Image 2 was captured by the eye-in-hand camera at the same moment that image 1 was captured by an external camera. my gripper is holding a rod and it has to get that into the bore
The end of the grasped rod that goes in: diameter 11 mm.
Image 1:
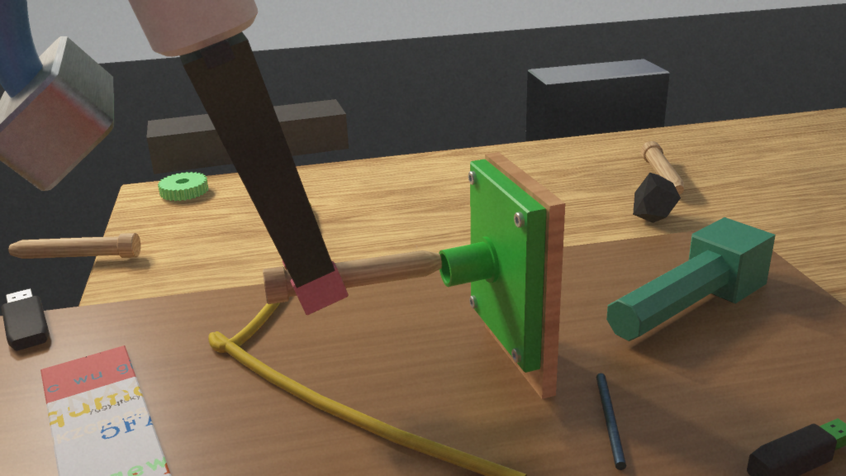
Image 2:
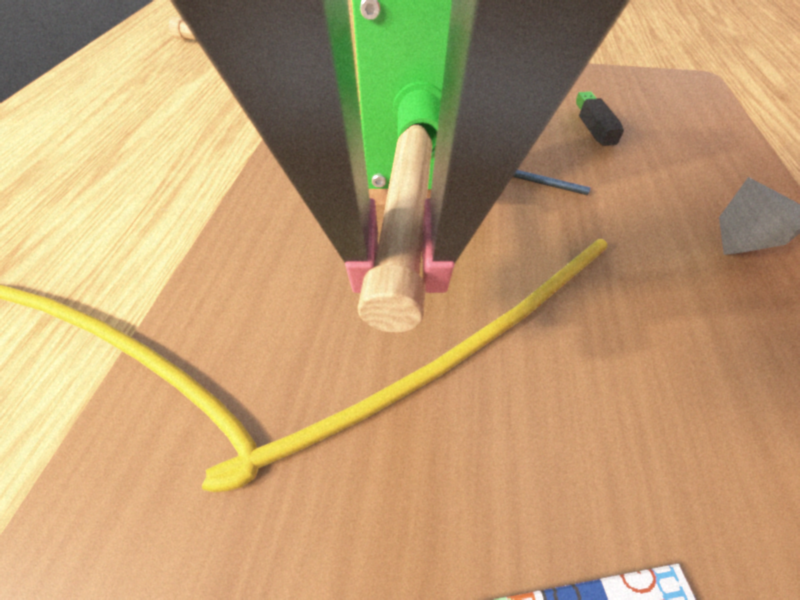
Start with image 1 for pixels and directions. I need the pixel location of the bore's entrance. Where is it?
(444, 268)

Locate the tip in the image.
(439, 260)

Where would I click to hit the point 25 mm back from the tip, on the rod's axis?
(381, 269)

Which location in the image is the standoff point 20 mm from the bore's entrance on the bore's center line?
(399, 277)

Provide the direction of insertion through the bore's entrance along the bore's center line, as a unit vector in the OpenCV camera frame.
[0.94, -0.18, 0.29]

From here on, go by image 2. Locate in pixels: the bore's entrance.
(421, 140)

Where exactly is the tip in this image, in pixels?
(416, 134)

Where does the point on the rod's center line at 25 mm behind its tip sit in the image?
(409, 181)

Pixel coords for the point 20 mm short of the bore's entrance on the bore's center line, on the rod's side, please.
(423, 177)

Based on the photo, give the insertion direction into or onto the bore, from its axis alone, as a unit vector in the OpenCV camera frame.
[0.00, -0.79, 0.61]

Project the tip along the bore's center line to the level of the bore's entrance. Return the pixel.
(416, 132)

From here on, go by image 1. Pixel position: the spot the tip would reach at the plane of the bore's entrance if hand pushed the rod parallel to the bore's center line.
(442, 260)

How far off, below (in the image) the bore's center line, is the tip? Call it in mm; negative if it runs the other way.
-4

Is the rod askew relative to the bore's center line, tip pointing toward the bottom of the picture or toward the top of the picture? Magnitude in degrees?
3° down

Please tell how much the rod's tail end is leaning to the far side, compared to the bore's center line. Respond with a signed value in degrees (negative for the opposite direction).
5

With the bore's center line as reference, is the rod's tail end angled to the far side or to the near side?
far side

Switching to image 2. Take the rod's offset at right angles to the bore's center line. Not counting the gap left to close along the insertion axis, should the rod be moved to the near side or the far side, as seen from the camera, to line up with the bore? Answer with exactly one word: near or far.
far

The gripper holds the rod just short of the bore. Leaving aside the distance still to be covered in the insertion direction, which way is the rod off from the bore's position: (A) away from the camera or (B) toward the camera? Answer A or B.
B
